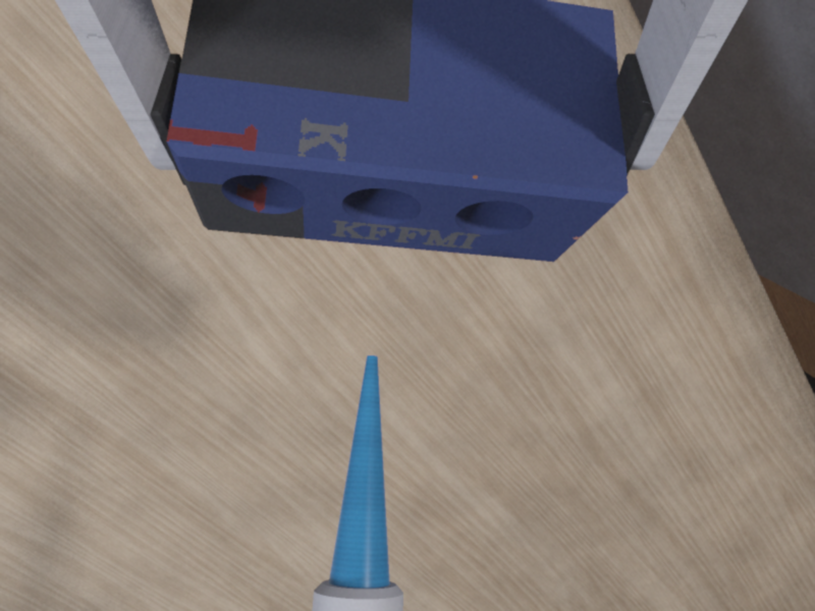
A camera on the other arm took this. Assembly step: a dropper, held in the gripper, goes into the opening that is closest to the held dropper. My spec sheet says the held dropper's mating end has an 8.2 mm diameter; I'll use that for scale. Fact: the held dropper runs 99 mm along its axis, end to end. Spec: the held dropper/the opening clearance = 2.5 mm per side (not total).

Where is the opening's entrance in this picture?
(381,207)
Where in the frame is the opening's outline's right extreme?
(421,210)
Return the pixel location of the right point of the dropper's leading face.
(377,356)
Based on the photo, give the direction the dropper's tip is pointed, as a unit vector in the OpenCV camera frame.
[0.04, -0.95, 0.30]
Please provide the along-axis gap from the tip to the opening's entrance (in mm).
25.8 mm
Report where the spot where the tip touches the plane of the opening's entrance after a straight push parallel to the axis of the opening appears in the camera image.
(380,202)
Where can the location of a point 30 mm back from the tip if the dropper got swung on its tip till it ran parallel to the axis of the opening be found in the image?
(360,574)
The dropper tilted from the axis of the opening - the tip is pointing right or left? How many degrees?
0.0°
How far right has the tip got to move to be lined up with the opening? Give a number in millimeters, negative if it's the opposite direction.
+0.2
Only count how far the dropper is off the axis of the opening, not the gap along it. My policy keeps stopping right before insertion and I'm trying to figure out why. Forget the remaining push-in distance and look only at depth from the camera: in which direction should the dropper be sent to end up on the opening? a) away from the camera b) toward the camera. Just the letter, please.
a
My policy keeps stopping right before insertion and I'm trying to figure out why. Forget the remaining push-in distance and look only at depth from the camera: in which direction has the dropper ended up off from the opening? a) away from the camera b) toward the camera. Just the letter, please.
b
